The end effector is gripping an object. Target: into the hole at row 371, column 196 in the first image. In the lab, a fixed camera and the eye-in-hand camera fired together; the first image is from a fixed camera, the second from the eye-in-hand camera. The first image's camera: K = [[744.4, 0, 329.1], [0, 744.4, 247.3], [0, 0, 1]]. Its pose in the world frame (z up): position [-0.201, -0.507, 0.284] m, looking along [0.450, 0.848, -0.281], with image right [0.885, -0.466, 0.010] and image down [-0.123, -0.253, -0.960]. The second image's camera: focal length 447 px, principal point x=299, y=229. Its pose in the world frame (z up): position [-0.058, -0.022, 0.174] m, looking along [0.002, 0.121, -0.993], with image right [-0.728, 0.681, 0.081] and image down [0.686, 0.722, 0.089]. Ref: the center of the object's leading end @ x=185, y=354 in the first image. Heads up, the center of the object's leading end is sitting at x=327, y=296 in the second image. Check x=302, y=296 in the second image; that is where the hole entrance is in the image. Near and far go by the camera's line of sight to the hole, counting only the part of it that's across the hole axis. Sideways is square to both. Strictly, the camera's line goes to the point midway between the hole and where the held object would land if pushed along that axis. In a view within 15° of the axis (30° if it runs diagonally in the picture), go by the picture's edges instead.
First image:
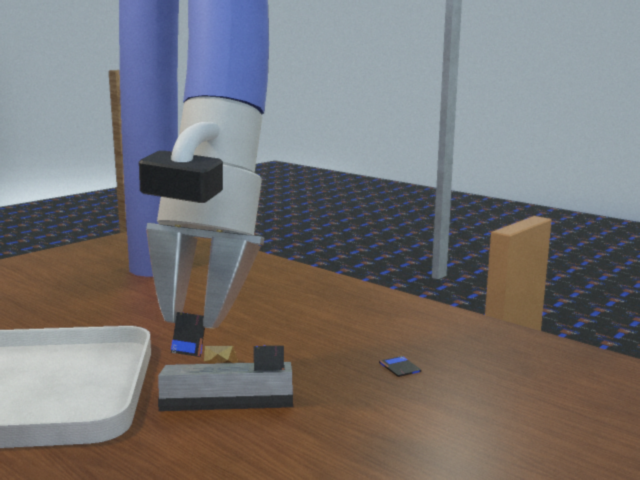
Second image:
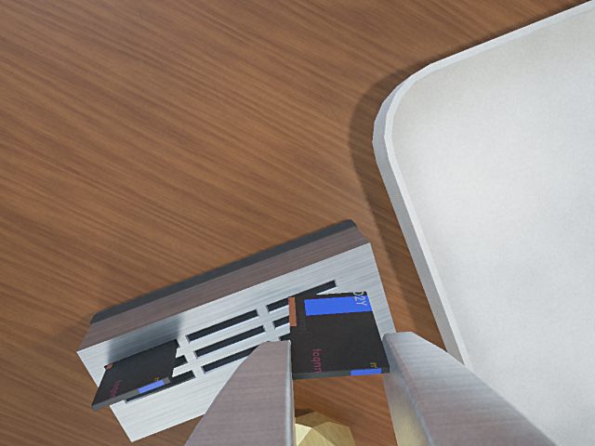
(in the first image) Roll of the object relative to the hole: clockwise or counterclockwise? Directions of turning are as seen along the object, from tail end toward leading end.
Clockwise
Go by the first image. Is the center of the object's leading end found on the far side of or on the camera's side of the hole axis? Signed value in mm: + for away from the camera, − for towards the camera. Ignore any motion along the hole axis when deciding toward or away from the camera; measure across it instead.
-4.1
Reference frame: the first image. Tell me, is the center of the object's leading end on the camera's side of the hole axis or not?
Yes
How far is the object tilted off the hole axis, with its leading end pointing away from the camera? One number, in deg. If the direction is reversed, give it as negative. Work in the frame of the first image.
-6
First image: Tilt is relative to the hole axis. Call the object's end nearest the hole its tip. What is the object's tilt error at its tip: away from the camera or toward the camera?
The tip is off by 6° toward the camera.
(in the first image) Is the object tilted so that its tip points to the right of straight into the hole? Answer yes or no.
no
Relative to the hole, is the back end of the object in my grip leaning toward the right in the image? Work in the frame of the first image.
Yes
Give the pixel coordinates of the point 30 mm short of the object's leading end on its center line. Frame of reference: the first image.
x=191, y=316
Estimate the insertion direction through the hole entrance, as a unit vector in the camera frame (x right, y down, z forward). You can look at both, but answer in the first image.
[0.01, 1.00, 0.04]
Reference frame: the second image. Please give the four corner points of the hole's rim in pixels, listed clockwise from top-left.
x=266, y=306, x=334, y=280, x=336, y=287, x=269, y=312
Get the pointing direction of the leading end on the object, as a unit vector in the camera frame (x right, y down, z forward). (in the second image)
[-0.05, -0.46, 0.89]
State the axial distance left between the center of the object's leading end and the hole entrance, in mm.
14.6 mm
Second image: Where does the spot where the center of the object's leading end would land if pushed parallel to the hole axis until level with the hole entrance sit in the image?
x=317, y=276
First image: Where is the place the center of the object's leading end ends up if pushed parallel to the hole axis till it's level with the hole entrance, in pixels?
x=185, y=373
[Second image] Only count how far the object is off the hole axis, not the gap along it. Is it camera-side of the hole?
Yes.
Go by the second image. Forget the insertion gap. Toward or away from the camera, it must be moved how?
Away from the camera
